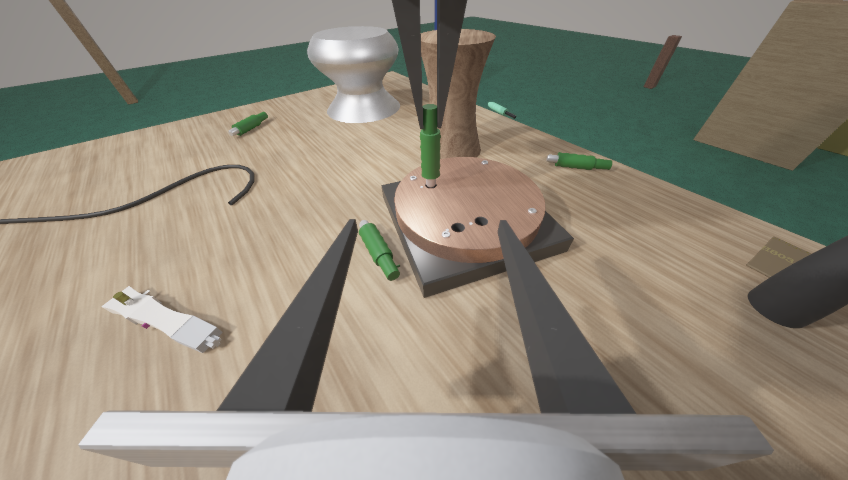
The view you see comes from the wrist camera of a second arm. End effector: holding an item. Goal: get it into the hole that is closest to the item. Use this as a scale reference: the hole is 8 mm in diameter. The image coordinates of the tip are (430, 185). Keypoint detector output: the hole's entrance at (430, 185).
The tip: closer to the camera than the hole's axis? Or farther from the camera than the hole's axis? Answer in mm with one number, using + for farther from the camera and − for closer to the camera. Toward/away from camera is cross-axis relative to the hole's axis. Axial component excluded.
0.0
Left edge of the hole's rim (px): (425, 185)
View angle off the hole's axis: 55°
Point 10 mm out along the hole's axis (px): (430, 173)
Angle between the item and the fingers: 0°
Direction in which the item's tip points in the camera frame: [0.02, 0.70, 0.71]
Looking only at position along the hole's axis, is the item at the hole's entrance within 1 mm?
Yes
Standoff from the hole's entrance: 0.1 mm
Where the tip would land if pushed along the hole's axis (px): (430, 185)
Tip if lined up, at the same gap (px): (430, 185)
